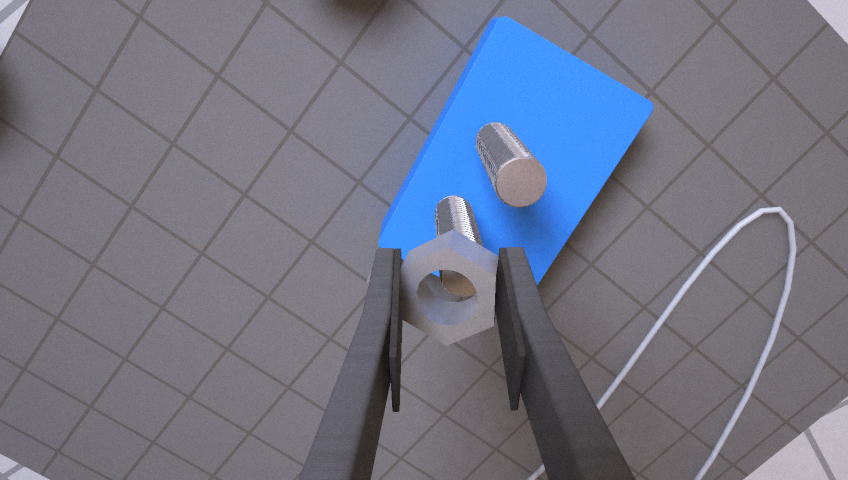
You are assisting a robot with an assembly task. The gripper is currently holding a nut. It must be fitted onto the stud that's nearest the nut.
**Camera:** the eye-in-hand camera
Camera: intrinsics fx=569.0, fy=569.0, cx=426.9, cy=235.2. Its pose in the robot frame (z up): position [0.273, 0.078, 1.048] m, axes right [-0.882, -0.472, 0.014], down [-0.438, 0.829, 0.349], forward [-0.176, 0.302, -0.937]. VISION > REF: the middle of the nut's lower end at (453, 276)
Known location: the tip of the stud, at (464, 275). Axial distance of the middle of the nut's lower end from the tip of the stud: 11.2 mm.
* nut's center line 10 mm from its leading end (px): (448, 291)
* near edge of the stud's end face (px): (461, 254)
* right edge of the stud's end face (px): (487, 272)
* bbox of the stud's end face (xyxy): [441, 254, 487, 296]
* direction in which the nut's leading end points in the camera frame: [0.17, -0.35, 0.92]
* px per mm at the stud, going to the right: 3.2
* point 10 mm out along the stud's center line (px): (467, 289)
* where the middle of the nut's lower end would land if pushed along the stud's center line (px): (451, 261)
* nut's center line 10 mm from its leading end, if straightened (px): (455, 291)

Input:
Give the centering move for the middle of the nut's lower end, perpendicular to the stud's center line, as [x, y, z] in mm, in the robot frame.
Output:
[-6.1, 2.2, 0.0]

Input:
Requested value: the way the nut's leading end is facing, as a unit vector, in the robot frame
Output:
[-0.16, -0.09, -0.98]

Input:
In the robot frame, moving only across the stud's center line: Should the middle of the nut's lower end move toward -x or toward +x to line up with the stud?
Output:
-x

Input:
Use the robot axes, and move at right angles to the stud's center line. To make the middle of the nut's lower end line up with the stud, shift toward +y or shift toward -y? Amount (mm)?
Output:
+y, 2.2 mm

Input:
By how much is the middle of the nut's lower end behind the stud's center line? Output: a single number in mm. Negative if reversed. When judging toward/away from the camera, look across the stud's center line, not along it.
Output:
-5.5

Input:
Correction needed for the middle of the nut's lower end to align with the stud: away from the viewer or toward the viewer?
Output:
away

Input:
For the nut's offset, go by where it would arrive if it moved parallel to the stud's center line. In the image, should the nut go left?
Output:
No
